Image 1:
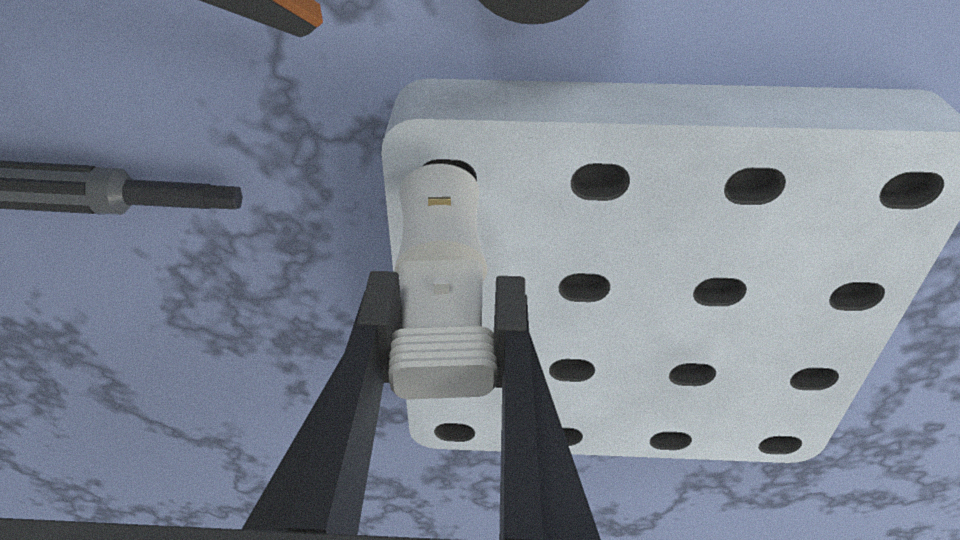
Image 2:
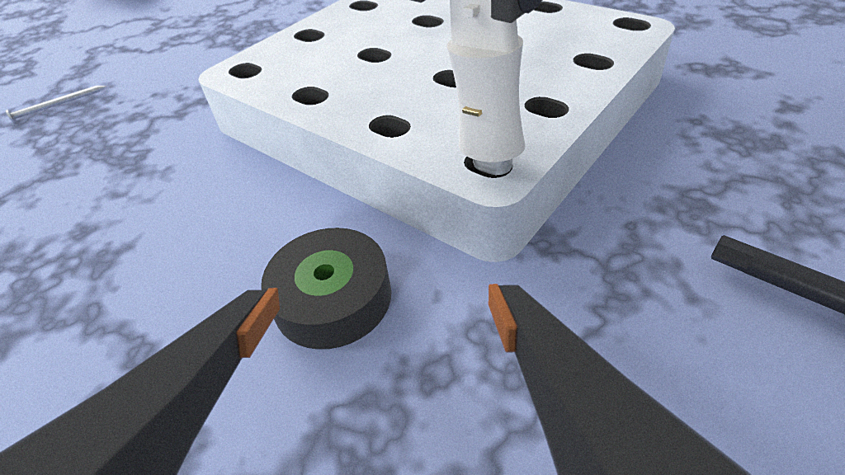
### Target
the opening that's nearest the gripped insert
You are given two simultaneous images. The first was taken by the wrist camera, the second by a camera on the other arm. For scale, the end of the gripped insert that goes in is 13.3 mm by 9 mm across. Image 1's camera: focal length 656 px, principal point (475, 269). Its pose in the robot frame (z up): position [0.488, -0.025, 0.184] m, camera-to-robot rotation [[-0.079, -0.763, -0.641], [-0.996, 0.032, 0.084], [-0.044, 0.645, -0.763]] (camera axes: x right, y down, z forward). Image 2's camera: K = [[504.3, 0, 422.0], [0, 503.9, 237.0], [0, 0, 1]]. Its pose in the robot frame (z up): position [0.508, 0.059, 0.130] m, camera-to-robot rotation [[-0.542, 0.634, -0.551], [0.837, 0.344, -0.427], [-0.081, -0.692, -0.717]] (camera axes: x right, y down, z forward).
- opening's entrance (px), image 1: (447, 178)
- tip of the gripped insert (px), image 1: (439, 176)
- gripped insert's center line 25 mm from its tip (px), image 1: (440, 230)
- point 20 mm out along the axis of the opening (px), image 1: (441, 219)
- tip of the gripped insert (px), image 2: (493, 165)
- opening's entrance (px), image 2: (488, 163)
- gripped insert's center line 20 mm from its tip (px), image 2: (489, 110)
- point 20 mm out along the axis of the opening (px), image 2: (488, 111)
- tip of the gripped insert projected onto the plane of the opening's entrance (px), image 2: (492, 167)
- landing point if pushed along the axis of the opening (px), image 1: (439, 175)
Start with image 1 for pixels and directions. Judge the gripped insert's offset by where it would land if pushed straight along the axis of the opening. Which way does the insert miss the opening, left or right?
left
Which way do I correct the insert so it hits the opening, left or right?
right
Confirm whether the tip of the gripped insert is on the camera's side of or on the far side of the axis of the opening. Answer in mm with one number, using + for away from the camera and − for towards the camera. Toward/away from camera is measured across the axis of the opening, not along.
-0.5
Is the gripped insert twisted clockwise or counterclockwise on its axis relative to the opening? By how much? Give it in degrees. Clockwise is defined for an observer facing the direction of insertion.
0°
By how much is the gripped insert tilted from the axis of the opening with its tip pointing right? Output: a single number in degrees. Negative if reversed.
-6
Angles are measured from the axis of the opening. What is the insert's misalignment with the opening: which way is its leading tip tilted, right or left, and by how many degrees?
Left, 6 degrees
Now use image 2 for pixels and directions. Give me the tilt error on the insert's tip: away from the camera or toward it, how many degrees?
Toward the camera, 4°
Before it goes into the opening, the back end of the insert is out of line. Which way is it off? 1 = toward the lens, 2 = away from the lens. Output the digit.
2
